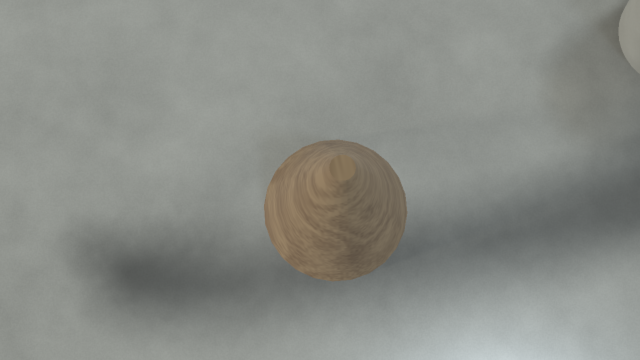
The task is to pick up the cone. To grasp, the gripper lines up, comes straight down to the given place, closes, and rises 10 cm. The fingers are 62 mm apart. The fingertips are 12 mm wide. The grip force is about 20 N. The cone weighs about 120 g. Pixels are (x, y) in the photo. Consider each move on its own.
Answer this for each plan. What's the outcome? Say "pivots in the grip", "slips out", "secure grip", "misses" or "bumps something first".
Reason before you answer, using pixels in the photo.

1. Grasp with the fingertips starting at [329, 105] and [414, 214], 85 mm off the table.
Way in: clear.
The fingers overlap it by 9 mm from their tips.
They meet a corner or a slope.
That's too steep for friction to hold.
Answer: slips out

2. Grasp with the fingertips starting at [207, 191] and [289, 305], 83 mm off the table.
Way in: clear.
Between the pads: nothing. They close 31 mm to the side of it.
Answer: misses

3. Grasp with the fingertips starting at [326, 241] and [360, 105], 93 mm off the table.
Way in: clear.
The fingers overlap it by 18 mm from their tips.
Width at the pads: 21 mm
Once gripped, the pads press on it about 15° from head-on.
Weight: about 120 g
Center of mass: [337, 199], 1 mm horizontally from the middle of where it's gripped
The pads can hold that.
Answer: secure grip

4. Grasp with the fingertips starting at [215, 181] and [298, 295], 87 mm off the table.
Way in: clear.
Between the pads: nothing. They close 26 mm to the side of it.
Answer: misses
